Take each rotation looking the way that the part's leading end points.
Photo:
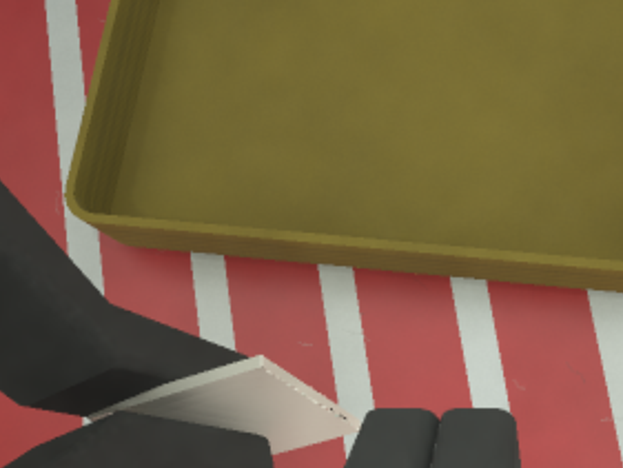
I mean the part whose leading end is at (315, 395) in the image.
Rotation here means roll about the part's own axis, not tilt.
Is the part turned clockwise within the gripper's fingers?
no
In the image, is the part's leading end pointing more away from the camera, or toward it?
toward
